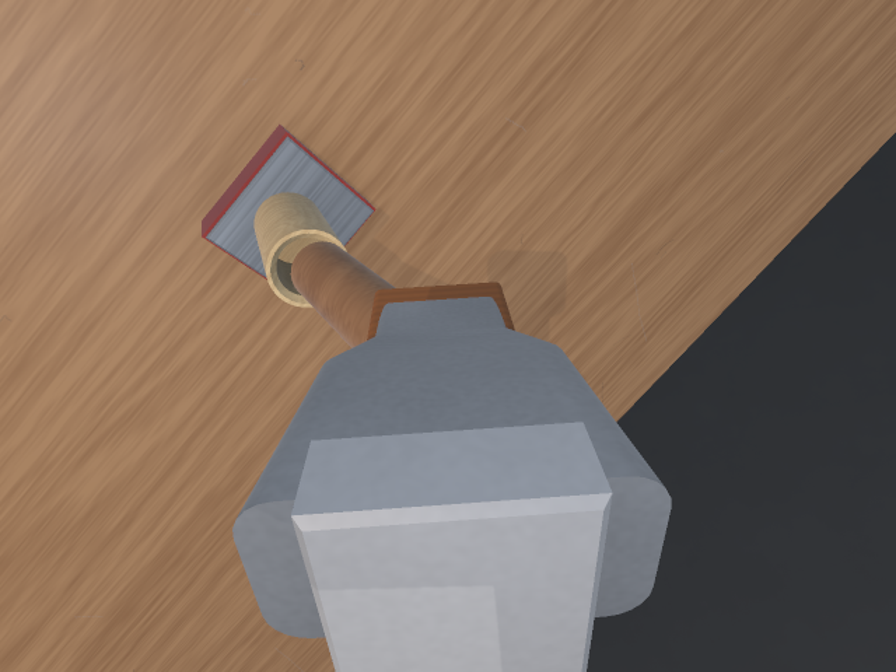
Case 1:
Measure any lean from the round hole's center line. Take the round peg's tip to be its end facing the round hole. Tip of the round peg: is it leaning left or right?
Left.

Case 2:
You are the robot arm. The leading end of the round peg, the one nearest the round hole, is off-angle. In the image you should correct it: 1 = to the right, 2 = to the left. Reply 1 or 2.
1

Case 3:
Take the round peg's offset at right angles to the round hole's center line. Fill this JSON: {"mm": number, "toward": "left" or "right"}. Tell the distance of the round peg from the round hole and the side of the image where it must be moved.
{"mm": 3, "toward": "left"}
